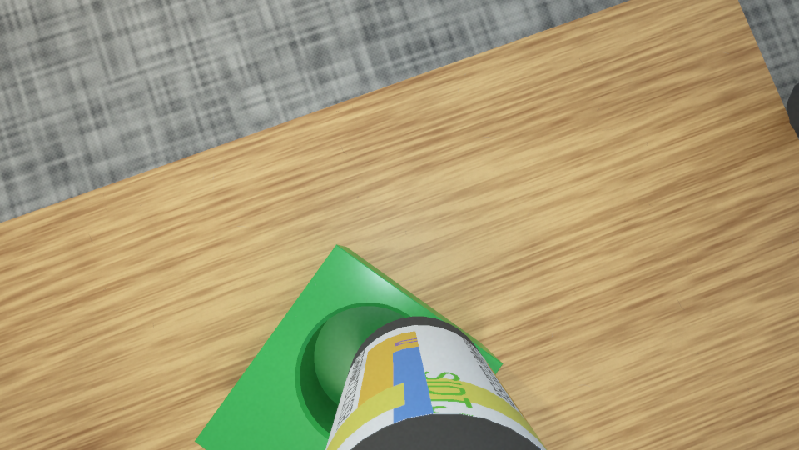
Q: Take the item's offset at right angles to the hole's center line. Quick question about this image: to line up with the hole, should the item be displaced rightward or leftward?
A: It should be displaced leftward.

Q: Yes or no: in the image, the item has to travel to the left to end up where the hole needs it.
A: Yes

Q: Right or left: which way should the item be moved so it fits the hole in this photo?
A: left

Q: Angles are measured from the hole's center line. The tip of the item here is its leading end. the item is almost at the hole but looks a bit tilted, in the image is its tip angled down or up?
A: its tip is angled up.

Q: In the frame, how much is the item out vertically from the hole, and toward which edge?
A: 2 mm, toward the bottom edge

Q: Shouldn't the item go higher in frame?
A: Yes
